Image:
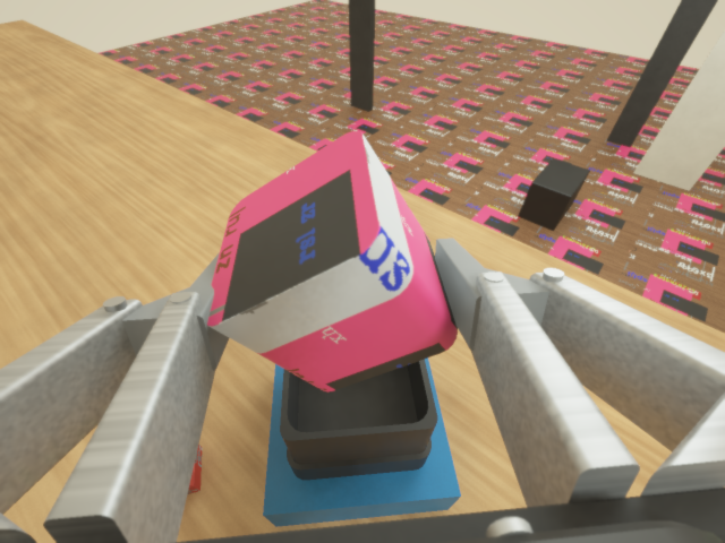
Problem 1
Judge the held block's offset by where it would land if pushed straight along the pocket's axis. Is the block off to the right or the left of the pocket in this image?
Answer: The right
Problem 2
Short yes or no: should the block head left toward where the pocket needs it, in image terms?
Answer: Yes
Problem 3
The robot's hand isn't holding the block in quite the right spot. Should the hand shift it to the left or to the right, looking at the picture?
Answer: It should shift it to the left.
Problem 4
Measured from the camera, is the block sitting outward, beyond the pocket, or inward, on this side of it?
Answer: Outward
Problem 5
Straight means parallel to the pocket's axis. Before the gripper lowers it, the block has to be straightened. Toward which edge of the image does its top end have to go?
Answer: Right
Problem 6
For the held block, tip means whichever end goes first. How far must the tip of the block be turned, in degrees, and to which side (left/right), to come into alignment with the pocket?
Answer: 31 degrees, left
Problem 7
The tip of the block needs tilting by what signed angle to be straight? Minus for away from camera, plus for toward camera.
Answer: +4°
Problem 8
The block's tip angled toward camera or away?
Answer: away
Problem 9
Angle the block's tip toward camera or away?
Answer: toward
